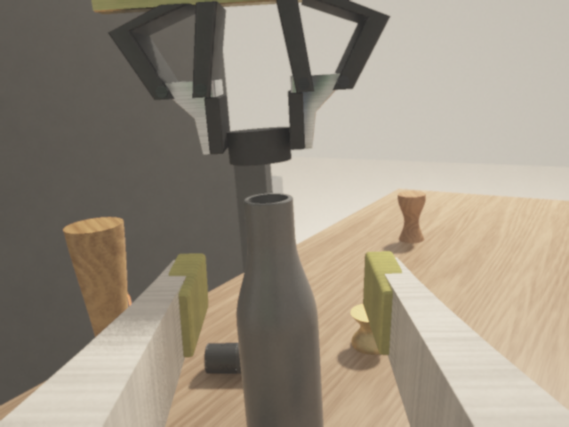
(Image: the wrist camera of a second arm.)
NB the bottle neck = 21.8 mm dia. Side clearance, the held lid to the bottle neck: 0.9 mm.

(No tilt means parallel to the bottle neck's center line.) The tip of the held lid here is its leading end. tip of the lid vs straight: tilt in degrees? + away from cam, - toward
-2°
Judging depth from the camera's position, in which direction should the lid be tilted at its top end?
Toward the camera's position
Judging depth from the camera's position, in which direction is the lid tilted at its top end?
Away from the camera's position
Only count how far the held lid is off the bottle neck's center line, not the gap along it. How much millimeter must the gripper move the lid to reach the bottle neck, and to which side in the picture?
2.1 mm to the right
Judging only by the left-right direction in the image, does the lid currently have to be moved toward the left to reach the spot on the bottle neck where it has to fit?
No
